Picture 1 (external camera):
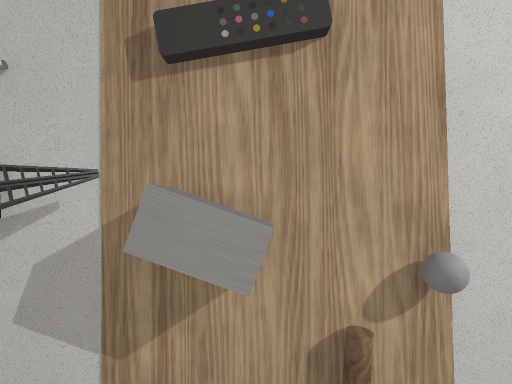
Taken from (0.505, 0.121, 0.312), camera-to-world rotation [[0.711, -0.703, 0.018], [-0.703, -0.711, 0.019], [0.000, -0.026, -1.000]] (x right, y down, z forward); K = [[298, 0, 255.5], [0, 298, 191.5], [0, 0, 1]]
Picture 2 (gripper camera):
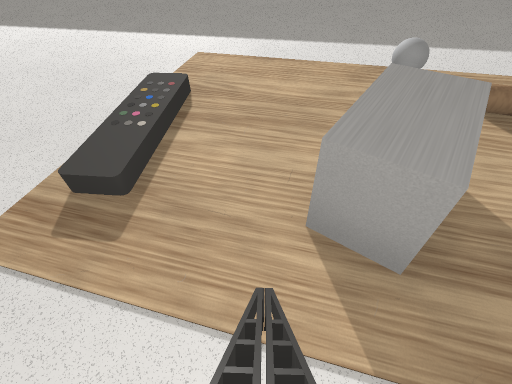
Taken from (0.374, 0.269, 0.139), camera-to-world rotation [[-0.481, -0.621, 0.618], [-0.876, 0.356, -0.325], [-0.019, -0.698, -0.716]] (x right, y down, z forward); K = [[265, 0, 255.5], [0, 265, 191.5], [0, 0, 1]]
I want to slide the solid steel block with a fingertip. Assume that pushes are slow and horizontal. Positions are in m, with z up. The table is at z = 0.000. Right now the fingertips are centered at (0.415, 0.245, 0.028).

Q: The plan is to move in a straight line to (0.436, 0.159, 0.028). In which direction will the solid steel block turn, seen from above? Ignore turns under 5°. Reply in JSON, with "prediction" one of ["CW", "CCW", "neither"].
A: {"prediction": "neither"}

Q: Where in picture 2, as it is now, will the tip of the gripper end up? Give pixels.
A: (374, 191)

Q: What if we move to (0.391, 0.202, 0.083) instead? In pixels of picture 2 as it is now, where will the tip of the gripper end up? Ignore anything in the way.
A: (444, 209)
